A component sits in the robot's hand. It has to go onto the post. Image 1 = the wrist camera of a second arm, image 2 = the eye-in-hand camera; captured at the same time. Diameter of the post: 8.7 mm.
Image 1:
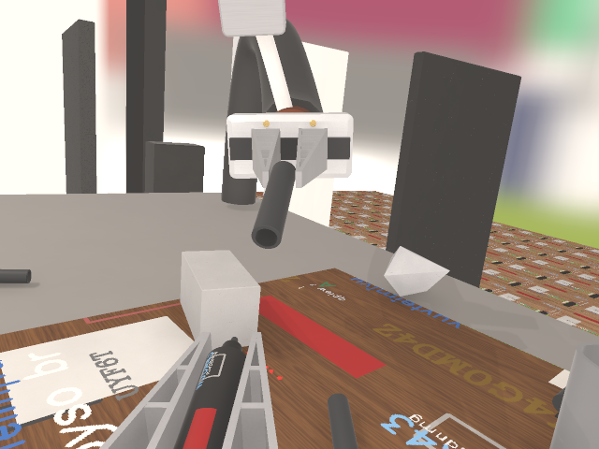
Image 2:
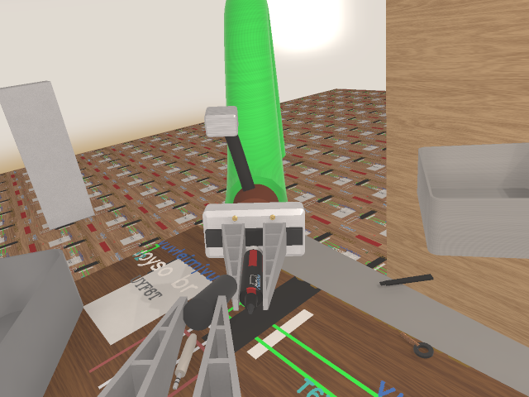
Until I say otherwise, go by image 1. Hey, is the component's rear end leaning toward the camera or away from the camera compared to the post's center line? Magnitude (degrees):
toward, 20.1°
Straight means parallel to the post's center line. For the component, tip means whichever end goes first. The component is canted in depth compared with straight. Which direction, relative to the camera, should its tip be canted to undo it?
Toward the camera
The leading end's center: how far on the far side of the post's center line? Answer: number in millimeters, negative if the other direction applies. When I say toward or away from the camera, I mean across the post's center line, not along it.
-36
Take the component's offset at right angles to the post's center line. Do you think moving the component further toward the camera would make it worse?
Yes
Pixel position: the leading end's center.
(266, 237)
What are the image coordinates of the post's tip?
(234, 339)
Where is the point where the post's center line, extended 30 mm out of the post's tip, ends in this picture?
(244, 302)
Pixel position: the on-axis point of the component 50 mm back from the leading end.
(282, 176)
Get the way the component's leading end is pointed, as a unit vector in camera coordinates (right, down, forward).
[-0.11, 0.60, -0.79]
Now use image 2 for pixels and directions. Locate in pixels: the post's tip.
(250, 312)
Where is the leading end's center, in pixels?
(225, 286)
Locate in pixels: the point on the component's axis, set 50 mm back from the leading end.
(201, 311)
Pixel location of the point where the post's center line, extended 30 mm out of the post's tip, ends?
(248, 344)
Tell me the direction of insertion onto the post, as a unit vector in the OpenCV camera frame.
[0.00, -0.31, 0.95]
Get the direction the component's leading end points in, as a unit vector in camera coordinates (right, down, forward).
[0.11, 0.02, 0.99]
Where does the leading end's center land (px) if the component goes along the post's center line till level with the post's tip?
(229, 265)
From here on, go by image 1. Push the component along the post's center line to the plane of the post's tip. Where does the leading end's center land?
(260, 260)
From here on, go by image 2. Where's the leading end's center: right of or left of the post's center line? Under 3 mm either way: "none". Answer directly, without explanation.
left
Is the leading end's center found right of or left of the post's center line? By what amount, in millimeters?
left, 16 mm
